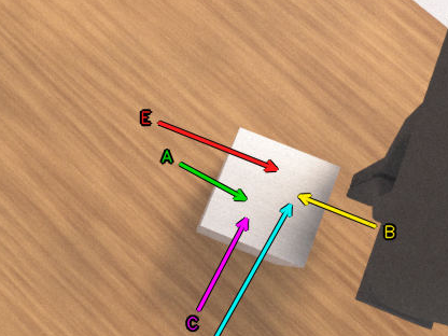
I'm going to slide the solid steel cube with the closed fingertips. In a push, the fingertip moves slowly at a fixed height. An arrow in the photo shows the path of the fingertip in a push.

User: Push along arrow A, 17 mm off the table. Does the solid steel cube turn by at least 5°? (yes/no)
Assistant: no
